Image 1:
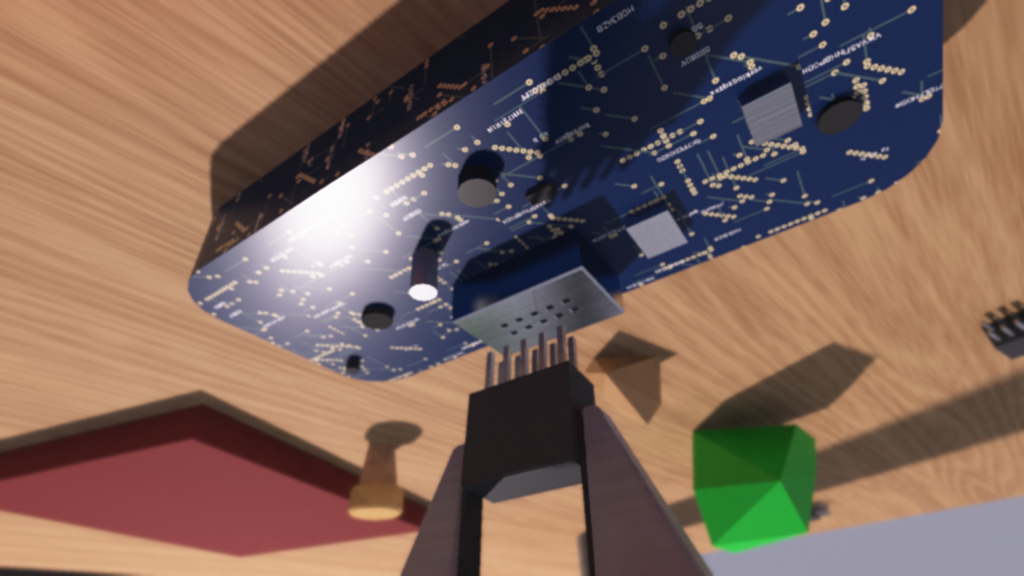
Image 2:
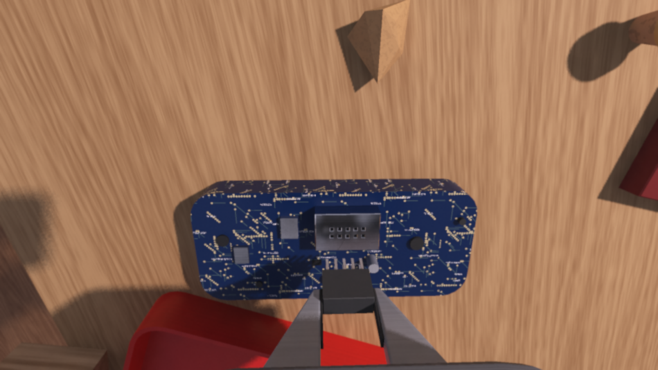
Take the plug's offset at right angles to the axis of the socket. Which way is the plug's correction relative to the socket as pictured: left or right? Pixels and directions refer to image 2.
Right
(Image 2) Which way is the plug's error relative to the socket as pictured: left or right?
Left
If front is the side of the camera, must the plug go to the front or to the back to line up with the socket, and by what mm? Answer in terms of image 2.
To the front, 8 mm.
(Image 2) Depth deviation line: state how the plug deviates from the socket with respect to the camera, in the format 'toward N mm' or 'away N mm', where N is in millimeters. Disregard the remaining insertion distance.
away 8 mm
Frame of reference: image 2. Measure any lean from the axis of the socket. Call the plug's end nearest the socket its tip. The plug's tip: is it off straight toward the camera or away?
Toward, by 7.3°.
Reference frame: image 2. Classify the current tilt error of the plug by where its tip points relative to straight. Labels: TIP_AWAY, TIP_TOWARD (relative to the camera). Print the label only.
TIP_TOWARD
